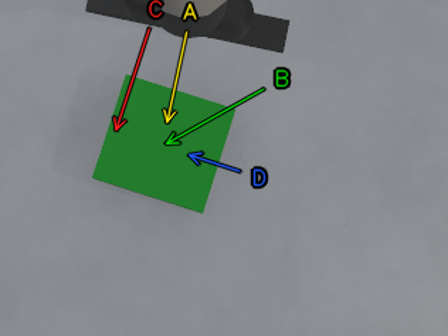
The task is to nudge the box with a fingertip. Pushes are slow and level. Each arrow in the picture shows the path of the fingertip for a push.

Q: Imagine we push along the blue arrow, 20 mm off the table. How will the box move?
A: It slides along with almost no turn.
